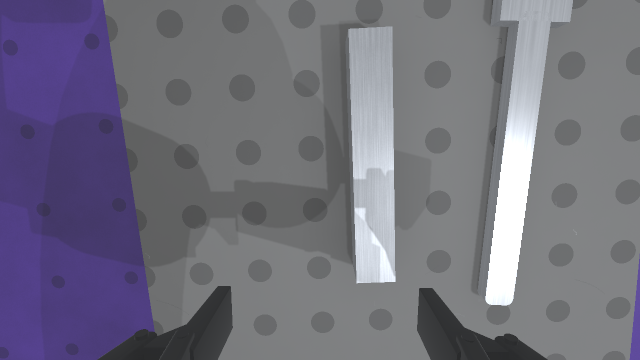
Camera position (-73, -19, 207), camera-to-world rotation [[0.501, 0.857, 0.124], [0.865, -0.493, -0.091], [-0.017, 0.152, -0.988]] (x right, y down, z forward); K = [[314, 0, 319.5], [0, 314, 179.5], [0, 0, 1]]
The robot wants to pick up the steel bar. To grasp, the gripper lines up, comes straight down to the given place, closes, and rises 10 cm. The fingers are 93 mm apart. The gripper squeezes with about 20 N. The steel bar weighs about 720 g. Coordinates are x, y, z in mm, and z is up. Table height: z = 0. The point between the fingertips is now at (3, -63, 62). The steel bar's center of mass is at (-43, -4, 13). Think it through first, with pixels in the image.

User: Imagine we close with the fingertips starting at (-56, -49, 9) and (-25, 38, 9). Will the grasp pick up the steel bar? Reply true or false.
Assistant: Open fingertips: (297, 178) and (443, 151)
Their height above the table: 9 mm
Way in: clear.
The fingers overlap it by 17 mm from their tips.
Width at the pads: 26 mm
Once gripped, the pads press on it about 5° from head-on.
Weight: about 720 g
Center of mass: (370, 160), 3 mm horizontally from the middle of where it's gripped
The pads can hold that.
Answer: true
